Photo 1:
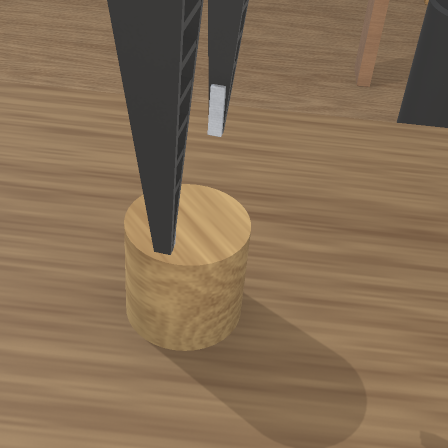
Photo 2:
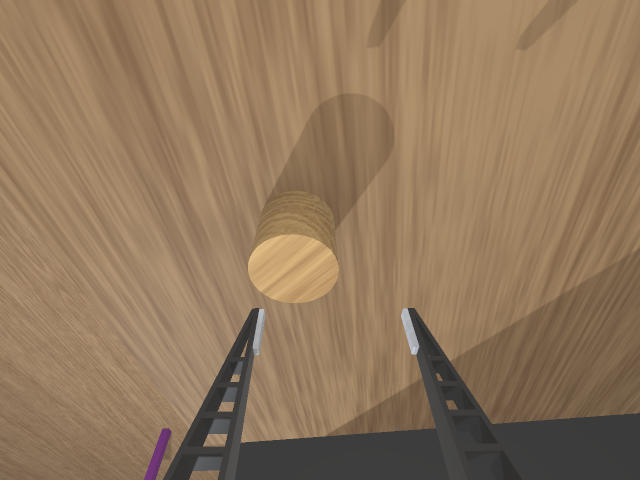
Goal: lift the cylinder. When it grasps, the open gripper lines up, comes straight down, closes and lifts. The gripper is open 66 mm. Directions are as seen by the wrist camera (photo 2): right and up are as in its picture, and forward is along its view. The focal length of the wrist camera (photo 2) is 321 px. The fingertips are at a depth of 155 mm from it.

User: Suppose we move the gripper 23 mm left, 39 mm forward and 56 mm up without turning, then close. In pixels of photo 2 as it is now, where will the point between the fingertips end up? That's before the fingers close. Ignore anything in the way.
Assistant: [292, 204]

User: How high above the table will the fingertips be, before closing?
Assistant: 23 mm

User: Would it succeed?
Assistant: No
